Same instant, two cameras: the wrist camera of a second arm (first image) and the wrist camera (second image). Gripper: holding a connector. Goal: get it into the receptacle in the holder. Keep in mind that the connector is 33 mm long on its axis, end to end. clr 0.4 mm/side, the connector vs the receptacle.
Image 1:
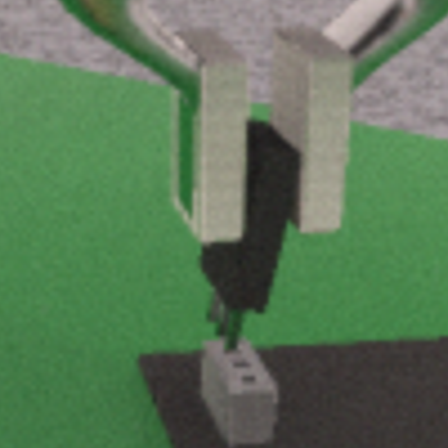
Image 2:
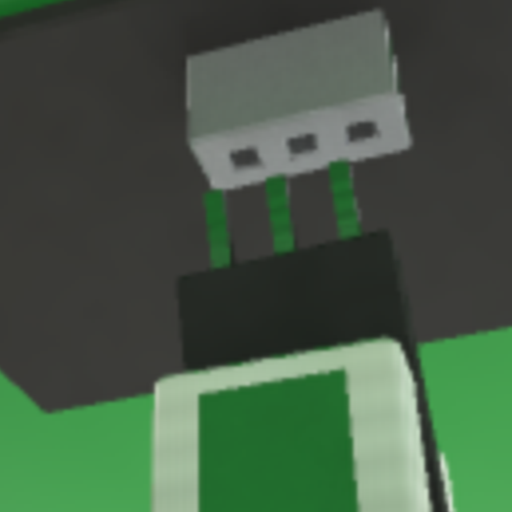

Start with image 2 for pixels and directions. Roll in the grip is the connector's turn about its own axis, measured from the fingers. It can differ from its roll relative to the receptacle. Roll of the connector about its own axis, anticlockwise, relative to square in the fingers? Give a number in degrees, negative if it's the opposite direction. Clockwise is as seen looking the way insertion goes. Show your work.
Across its tip, its midline runs from (206, 197) to (348, 162)
Square in the fingers, that would run from (206, 197) to (348, 162)
So it's rolled about 0°
Final answer: 0
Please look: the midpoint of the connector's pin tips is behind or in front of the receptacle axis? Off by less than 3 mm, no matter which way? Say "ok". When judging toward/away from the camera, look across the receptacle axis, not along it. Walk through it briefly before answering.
Image 2: tip at (276, 180), receptacle at (302, 147)
Image 1: tip at (220, 335), receptacle at (240, 362)
Let g be the gap along the axis, d the offset away from image 2's camera, and s the offset to the right in image 2
s ≈ -2.4 mm
In image 2 it looks 2.3 mm out along the axis: 0.78 g + 0.63 d + 0.01 s = 2.3
In image 1 it looks -3.4 mm across the axis (right is positive): 0.99 d - 0.15 s = -3.4
Solving: g = 6.0 mm, d = -3.8 mm
Final answer: In front
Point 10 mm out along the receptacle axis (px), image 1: (245, 306)
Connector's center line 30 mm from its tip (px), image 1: (262, 151)
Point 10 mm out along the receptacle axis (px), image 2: (314, 243)
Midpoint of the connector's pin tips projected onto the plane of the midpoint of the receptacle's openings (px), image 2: (270, 121)
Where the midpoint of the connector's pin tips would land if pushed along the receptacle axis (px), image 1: (217, 369)
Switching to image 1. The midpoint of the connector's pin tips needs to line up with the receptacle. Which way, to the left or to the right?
Right
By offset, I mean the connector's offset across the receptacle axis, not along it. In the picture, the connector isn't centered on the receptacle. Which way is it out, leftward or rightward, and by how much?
Leftward, 3.5 mm
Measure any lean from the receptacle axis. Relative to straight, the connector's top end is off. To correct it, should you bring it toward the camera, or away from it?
toward
